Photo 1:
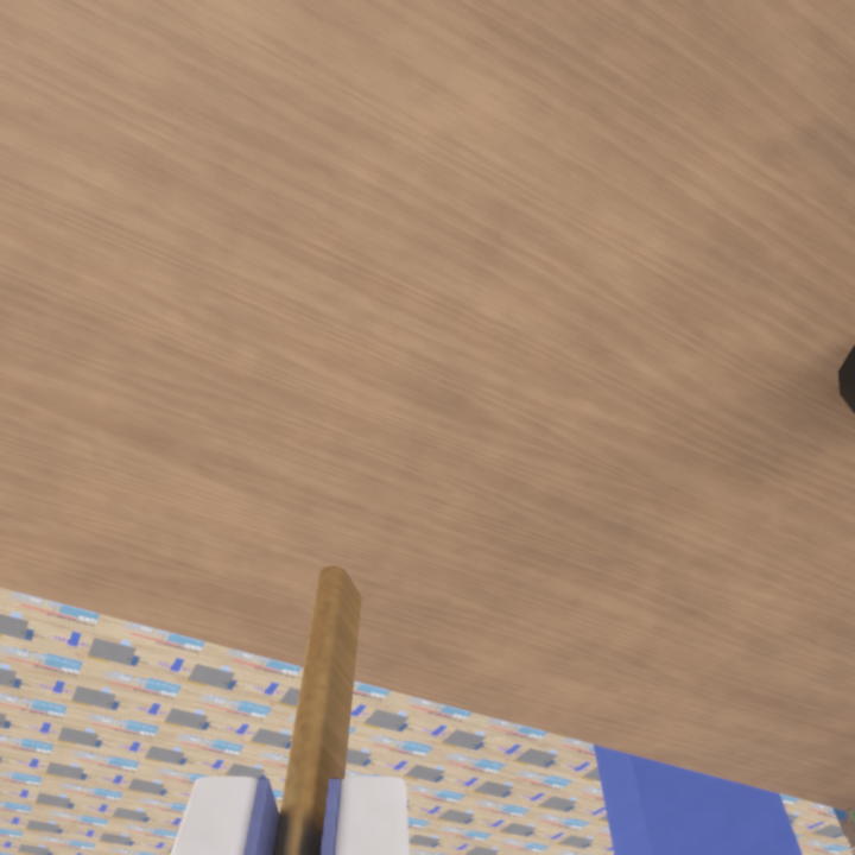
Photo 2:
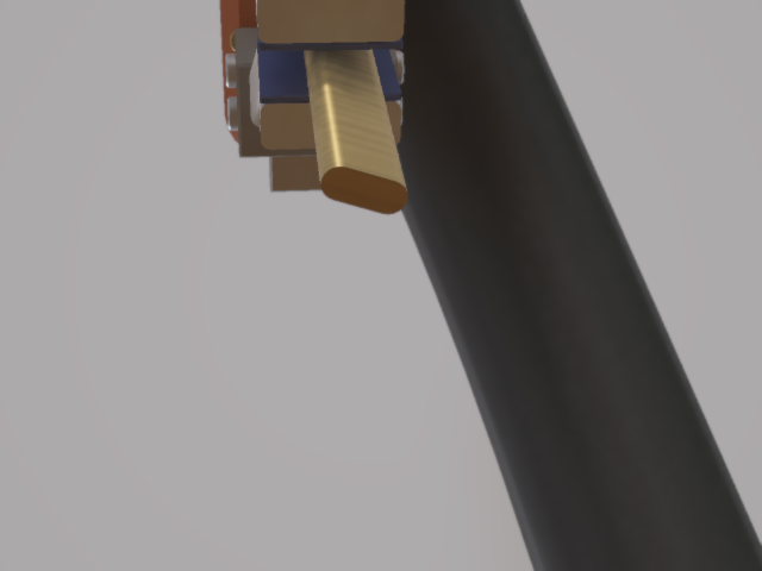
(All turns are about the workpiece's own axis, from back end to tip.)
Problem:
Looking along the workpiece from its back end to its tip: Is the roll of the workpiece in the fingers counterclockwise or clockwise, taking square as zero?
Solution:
counterclockwise
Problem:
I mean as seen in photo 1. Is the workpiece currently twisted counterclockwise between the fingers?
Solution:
yes
